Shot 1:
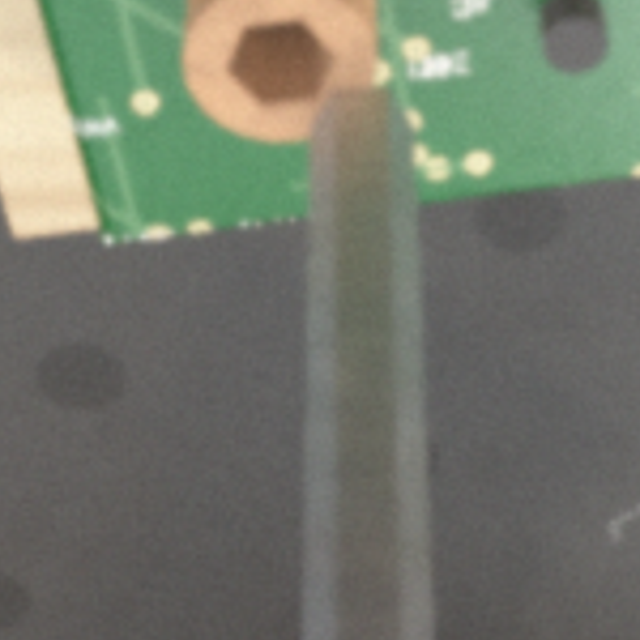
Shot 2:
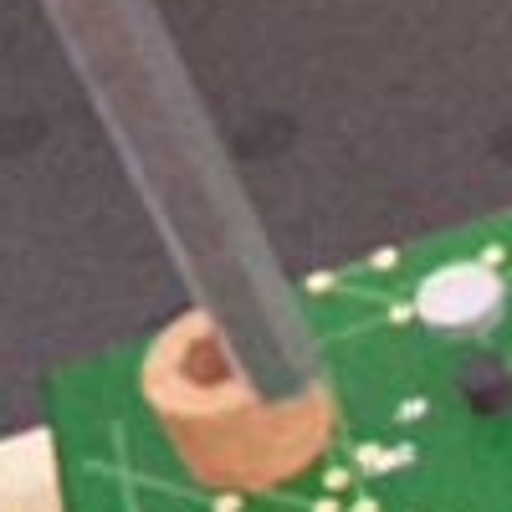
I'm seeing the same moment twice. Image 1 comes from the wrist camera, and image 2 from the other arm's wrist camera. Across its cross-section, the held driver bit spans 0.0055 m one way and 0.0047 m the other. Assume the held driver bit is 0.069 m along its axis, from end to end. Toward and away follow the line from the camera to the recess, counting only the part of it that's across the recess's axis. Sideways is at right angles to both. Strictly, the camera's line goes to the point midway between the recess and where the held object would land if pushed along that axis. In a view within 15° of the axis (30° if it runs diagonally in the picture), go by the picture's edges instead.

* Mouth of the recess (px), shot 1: [280, 63]
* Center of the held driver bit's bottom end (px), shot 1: [362, 120]
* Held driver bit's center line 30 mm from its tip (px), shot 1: [366, 516]
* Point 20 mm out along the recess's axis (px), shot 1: [275, 311]
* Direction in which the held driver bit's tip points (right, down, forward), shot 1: [-0.06, -0.64, 0.77]
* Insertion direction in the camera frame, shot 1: [-0.06, -0.64, 0.76]
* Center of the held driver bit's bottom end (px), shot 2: [283, 377]
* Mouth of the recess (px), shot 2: [219, 356]
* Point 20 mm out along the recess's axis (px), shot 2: [103, 131]
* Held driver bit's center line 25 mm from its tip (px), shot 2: [139, 86]
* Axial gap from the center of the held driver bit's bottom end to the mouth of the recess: 0.2 mm
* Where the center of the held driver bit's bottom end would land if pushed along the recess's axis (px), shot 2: [284, 379]
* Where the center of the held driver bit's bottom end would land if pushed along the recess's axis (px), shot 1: [362, 118]
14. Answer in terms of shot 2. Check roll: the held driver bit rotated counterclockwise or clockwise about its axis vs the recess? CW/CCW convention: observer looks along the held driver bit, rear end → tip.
Clockwise
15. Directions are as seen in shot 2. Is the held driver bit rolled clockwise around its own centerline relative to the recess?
Yes
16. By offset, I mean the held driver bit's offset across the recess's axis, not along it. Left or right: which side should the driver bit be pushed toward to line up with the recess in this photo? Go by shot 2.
left
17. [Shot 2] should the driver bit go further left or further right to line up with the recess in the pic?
further left
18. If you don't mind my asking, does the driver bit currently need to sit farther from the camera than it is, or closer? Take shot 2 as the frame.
farther
